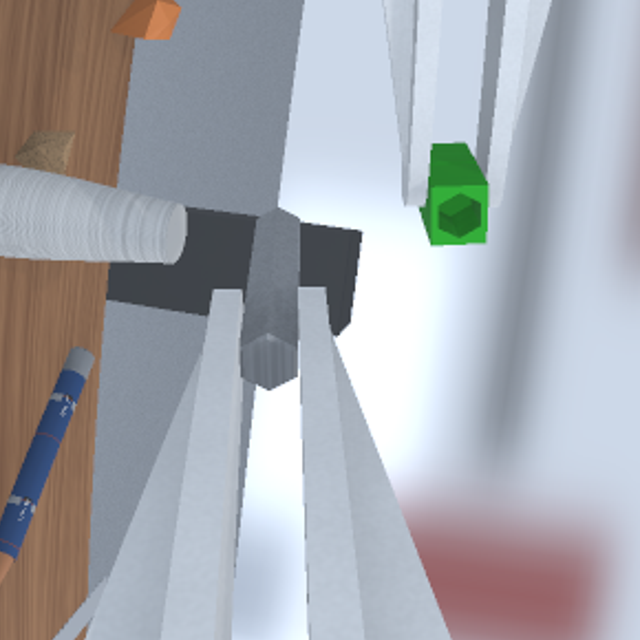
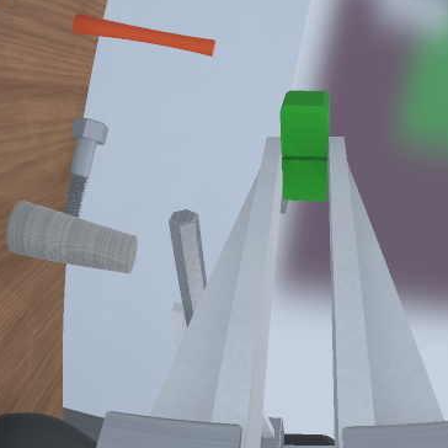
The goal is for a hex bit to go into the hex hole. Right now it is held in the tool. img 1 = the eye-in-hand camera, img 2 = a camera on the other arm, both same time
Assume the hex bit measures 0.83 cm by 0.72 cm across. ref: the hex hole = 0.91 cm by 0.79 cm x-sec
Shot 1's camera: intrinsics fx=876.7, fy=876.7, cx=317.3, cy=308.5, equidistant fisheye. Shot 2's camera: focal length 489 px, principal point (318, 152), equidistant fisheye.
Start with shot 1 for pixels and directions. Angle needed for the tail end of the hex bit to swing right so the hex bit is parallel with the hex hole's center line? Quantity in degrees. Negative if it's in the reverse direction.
0
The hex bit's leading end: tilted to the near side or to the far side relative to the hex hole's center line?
far side
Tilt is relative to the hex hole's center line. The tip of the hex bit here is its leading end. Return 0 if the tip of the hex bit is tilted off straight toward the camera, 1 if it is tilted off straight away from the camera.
1
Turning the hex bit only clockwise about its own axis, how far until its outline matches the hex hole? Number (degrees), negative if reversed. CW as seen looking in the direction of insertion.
-2
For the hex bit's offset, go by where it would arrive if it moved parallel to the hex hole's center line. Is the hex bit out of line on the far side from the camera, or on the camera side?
On the camera side, 8.3 mm.
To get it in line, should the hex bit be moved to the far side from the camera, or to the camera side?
To the far side from the camera, 8.3 mm.
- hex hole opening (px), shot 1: (459, 215)
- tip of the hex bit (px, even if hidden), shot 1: (278, 228)
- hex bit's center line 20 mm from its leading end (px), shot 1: (274, 278)
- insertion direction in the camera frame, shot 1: [-0.03, -0.50, 0.87]
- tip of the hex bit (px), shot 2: (183, 216)
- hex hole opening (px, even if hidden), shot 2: (306, 188)
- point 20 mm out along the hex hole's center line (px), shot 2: (307, 250)
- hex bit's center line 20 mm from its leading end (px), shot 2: (191, 275)
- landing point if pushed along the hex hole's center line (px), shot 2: (178, 189)
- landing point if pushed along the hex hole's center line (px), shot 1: (279, 209)
